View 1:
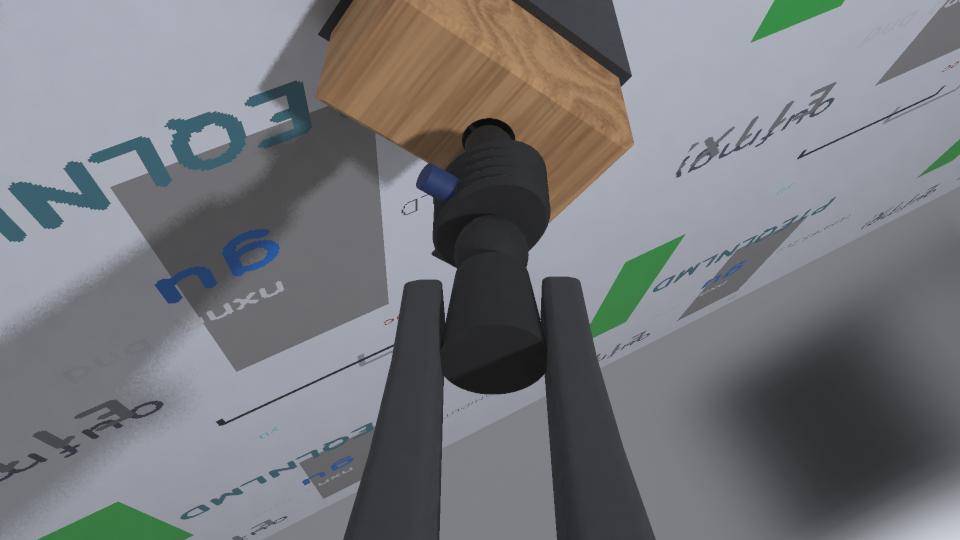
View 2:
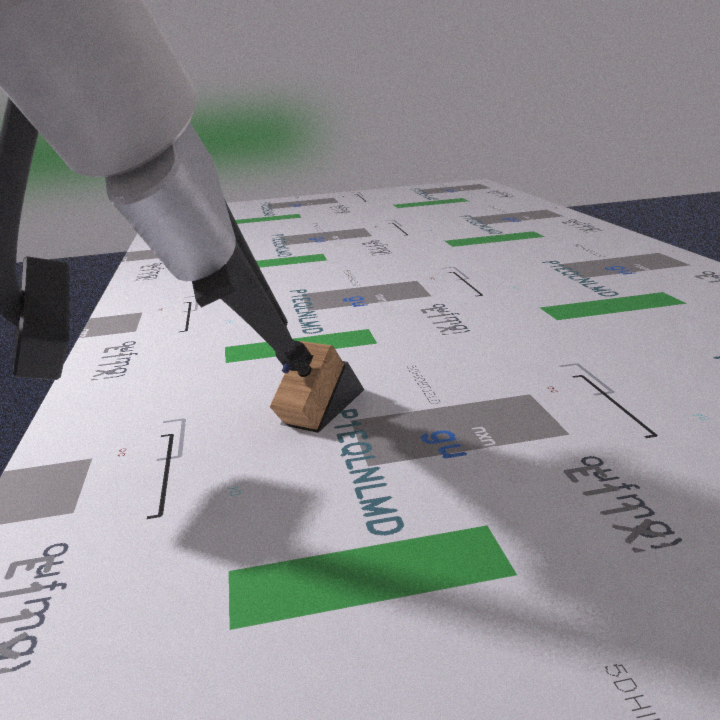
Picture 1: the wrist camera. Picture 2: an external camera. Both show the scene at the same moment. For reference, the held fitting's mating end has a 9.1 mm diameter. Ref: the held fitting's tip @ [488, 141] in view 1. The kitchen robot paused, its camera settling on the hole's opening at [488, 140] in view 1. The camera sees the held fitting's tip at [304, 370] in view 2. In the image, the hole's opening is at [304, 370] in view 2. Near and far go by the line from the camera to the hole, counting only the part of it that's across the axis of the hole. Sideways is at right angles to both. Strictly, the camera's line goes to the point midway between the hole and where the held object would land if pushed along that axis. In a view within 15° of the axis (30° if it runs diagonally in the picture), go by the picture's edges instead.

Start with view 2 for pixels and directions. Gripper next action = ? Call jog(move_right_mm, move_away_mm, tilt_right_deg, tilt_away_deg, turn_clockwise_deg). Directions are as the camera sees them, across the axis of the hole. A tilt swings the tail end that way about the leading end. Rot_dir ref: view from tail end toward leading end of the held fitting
jog(0.0, 0.0, 0, 0, 0)

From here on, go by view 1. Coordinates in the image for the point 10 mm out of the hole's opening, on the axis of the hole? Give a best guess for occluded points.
[489, 172]

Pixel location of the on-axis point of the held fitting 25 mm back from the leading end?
[490, 227]

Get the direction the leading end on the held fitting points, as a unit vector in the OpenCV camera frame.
[-0.01, -0.71, 0.70]

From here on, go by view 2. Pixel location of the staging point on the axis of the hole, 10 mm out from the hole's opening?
[299, 363]

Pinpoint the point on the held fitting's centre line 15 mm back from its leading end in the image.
[296, 359]

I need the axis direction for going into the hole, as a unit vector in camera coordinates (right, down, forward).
[0.31, 0.53, 0.79]

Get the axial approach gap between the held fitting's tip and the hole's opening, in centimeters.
0.02 cm

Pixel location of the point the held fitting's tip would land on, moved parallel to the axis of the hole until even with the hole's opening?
[304, 370]

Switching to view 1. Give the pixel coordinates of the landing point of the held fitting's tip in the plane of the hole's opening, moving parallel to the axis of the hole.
[488, 140]

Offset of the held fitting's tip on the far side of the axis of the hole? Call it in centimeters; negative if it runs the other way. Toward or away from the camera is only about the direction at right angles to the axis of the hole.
0.00
